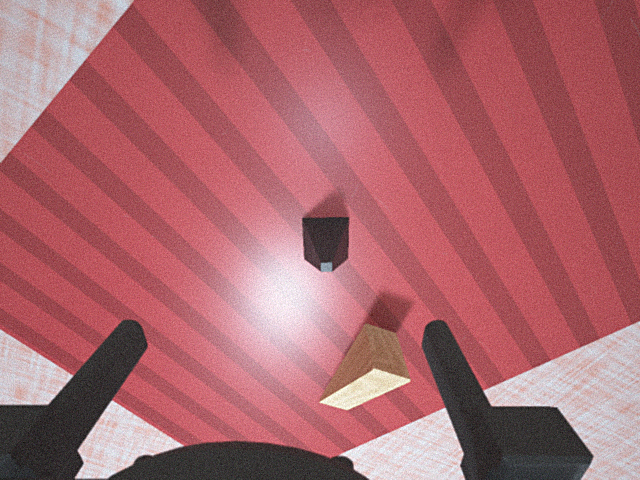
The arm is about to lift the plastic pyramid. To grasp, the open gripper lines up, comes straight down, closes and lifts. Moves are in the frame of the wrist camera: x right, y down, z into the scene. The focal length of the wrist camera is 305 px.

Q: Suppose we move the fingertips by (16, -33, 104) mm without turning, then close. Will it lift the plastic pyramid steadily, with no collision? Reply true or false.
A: true

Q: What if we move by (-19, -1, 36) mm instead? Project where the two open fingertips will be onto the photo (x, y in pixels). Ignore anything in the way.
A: (150, 308) and (357, 309)

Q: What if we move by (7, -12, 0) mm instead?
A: (166, 298) and (440, 299)

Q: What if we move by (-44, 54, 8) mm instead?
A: (47, 464) and (302, 466)

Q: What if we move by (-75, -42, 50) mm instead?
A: (59, 224) and (247, 224)

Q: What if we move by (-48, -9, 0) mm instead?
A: (15, 308) and (288, 308)

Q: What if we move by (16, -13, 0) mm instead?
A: (191, 296) and (464, 296)

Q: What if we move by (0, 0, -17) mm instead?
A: (117, 348) and (439, 349)
